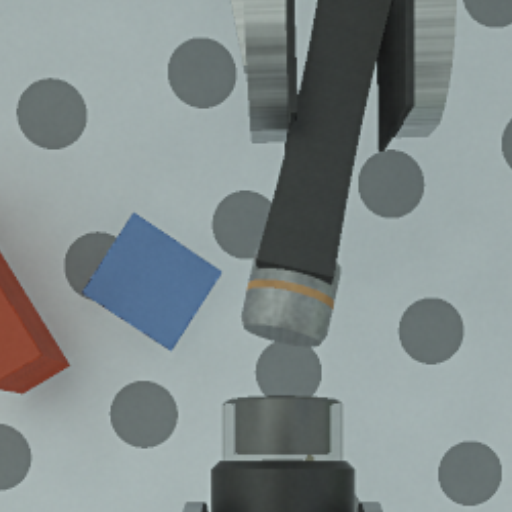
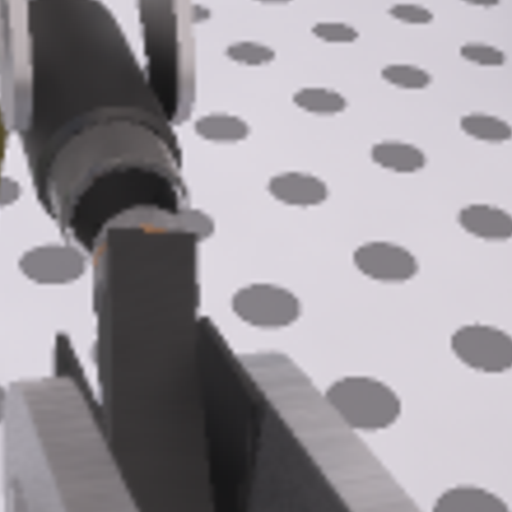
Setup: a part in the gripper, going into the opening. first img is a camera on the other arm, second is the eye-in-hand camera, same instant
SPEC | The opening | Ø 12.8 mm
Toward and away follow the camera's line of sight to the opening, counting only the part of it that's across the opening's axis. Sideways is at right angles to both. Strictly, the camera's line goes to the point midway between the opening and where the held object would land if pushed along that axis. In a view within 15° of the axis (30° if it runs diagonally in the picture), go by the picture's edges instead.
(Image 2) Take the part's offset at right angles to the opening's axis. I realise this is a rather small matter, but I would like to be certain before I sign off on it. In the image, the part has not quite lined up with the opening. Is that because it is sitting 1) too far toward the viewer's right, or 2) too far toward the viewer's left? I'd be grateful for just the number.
1
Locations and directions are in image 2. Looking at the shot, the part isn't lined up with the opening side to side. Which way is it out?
Right
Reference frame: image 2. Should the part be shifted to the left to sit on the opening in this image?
Yes
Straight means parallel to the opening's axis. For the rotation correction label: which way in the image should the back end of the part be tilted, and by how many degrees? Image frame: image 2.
Right, 11°
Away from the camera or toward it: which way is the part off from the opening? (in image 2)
toward
